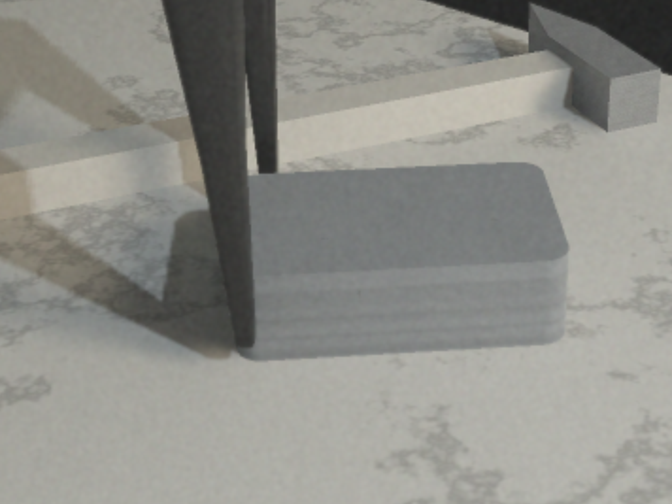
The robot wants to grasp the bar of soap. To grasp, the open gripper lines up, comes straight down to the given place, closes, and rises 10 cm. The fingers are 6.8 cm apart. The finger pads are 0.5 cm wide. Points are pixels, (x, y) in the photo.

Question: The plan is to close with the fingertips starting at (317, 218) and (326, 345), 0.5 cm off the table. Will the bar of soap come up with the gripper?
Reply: Yes.
